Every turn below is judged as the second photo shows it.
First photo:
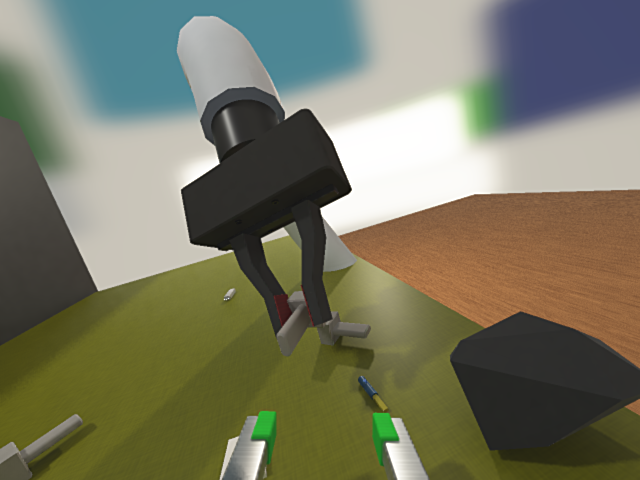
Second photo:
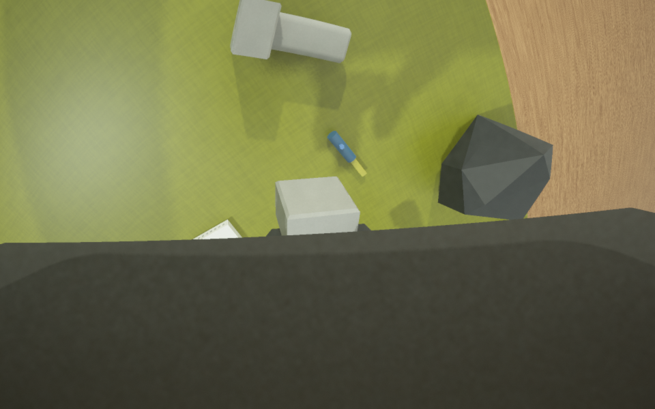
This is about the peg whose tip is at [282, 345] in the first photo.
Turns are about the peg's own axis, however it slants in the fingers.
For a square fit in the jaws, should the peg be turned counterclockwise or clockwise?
Clockwise
